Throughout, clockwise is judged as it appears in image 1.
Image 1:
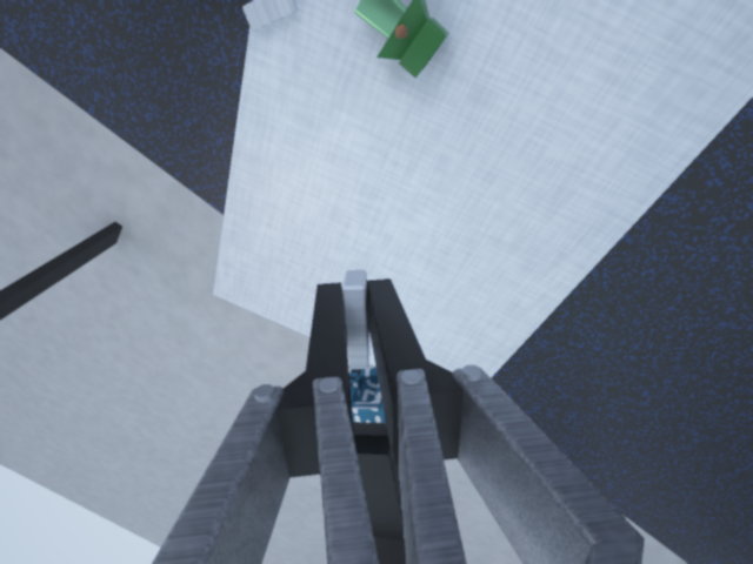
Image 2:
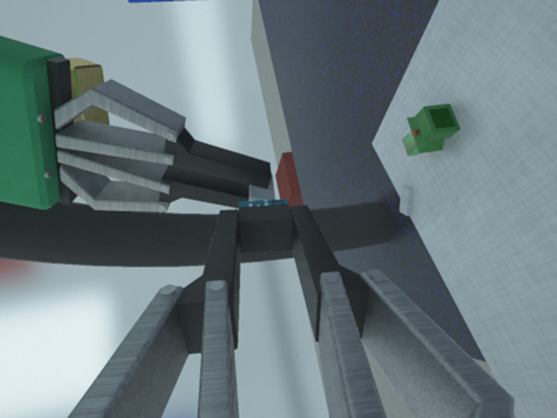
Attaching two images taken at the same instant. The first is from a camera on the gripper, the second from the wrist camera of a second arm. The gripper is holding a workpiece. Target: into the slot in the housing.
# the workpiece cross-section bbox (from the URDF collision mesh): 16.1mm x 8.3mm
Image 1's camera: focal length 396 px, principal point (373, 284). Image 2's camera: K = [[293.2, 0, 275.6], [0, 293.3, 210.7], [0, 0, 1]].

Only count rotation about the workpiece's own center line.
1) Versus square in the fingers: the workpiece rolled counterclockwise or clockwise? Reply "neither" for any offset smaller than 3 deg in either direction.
clockwise
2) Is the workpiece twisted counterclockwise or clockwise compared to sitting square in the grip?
clockwise
